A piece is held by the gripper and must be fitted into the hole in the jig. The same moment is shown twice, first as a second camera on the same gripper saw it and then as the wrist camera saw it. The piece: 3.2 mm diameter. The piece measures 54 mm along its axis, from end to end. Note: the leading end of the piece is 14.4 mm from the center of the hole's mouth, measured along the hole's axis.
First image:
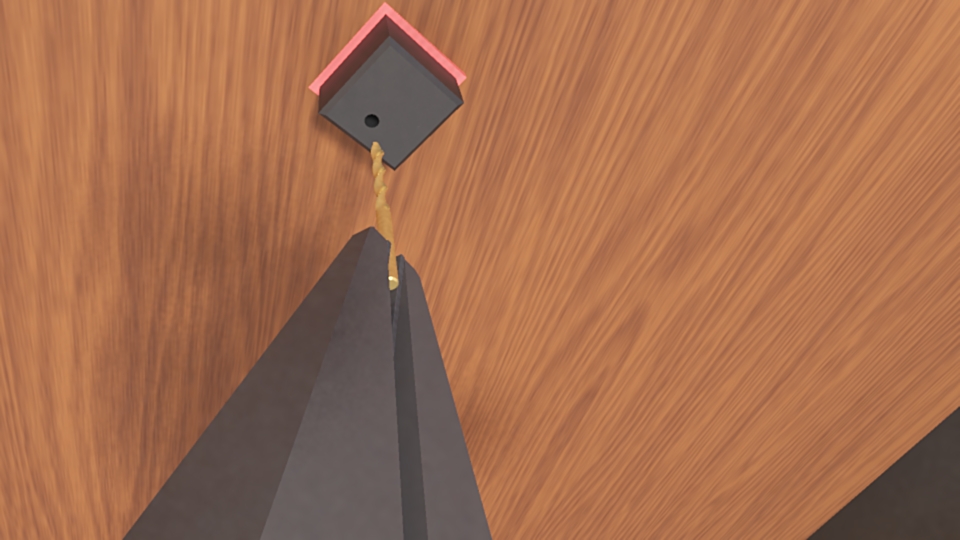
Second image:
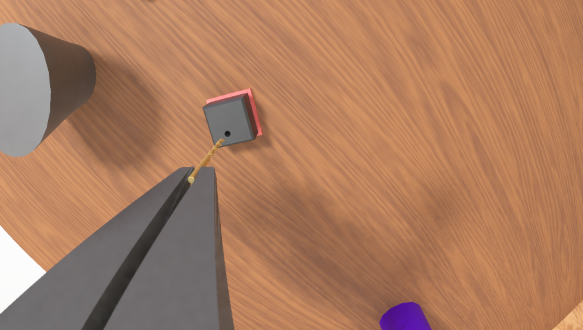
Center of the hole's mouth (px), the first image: [371, 121]
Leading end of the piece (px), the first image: [377, 147]
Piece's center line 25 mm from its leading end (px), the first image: [382, 201]
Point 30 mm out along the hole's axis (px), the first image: [377, 179]
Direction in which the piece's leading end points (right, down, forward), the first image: [-0.16, -0.62, 0.76]
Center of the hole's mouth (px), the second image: [227, 133]
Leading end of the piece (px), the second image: [222, 139]
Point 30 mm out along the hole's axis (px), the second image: [214, 150]
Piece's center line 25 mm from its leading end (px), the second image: [210, 155]
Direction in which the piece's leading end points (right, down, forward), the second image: [0.03, -0.38, 0.92]
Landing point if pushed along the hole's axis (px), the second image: [228, 132]
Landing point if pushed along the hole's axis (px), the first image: [374, 120]
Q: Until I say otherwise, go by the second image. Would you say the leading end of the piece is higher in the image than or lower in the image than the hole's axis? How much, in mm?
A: 0.6 mm higher
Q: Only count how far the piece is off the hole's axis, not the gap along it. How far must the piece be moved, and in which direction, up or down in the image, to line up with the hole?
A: 0.6 mm down
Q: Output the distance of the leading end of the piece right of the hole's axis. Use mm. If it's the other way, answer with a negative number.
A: 0.4
